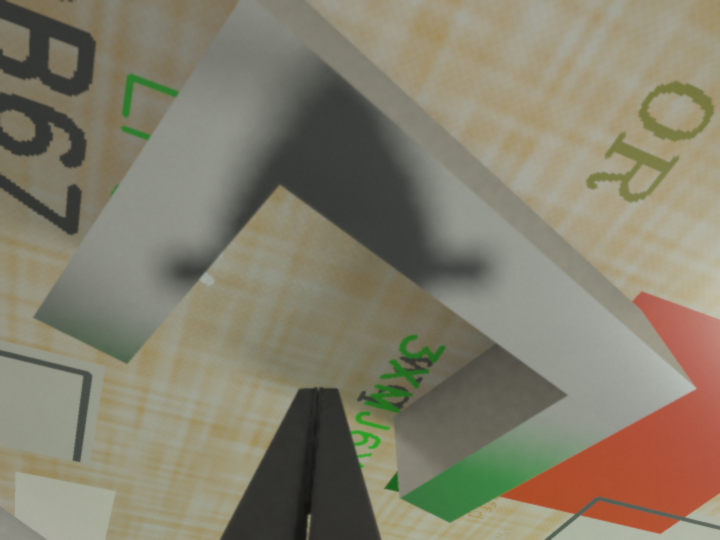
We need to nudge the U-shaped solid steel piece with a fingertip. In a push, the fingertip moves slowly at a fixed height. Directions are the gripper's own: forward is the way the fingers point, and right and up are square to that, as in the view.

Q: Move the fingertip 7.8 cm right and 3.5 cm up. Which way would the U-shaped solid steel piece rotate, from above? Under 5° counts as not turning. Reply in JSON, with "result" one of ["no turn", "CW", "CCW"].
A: {"result": "CCW"}

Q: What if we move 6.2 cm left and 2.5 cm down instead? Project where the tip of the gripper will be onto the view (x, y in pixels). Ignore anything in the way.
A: [92, 459]

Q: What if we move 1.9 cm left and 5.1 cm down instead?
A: [265, 510]

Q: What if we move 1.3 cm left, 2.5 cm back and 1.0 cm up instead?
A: [241, 463]

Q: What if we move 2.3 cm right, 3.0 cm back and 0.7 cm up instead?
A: [431, 492]
